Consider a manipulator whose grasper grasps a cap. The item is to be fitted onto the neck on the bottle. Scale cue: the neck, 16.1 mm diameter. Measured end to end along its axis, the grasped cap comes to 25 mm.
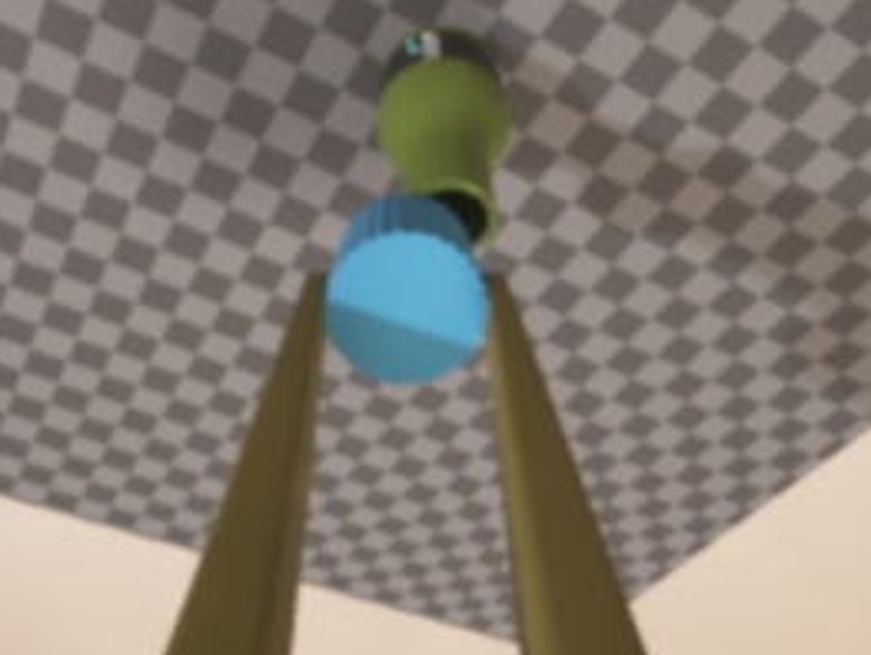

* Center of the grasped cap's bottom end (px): (404, 259)
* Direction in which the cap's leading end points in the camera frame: [-0.01, -0.24, 0.97]
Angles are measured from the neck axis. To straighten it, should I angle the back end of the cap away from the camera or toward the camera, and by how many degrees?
Away from the camera, 22 degrees
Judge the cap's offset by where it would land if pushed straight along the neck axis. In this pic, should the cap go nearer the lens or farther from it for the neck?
Nearer
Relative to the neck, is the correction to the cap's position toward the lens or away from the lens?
Toward the lens
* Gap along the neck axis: 6 mm
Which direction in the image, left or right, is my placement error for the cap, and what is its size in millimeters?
Left, 8 mm
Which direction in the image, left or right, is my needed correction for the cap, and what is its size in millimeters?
Right, 8 mm
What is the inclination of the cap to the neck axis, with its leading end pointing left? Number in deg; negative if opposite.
1
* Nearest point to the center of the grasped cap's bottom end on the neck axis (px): (452, 240)
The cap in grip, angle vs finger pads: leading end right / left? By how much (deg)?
0°
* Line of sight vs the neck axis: 36°
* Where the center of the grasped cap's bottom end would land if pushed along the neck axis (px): (404, 239)
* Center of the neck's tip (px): (450, 220)
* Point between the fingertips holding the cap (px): (405, 287)
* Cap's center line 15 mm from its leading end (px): (405, 287)
